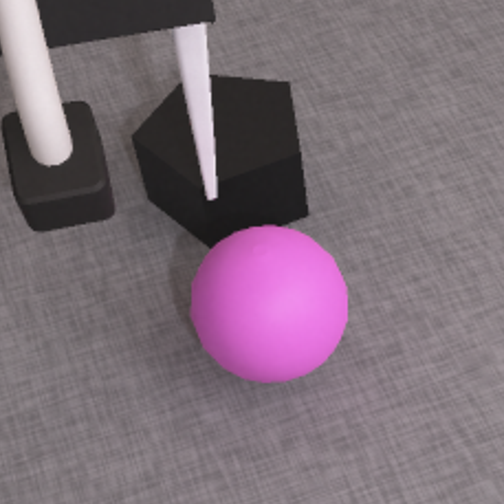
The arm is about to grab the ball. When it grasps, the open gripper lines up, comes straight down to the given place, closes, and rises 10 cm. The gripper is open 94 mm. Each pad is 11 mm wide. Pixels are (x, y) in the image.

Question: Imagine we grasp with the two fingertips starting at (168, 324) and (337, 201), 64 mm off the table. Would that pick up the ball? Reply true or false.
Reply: false
